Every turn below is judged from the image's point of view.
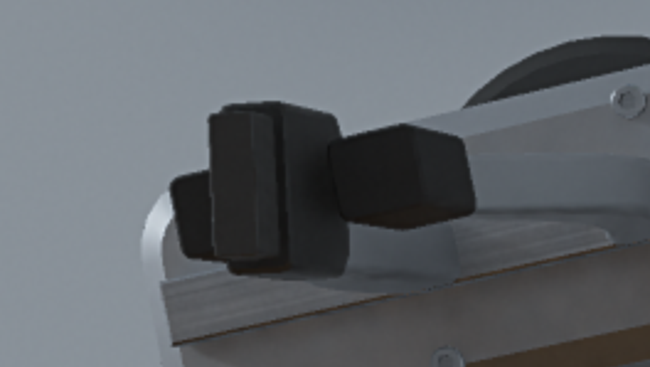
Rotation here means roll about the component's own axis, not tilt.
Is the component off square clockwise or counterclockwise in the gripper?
clockwise
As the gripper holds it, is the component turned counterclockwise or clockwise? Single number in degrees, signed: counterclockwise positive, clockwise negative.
-8.9
